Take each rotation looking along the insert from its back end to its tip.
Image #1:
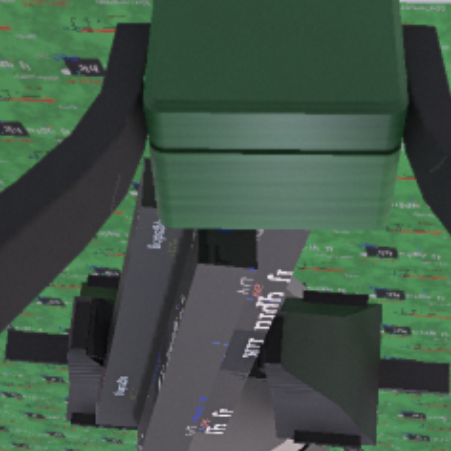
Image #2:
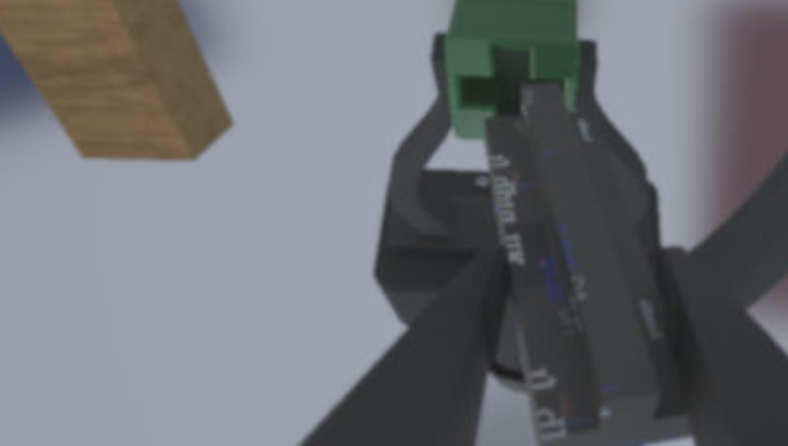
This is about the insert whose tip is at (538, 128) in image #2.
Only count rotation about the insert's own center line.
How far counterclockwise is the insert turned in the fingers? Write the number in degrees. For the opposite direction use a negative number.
-5.3
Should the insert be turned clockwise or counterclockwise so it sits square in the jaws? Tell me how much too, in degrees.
5.3° counterclockwise
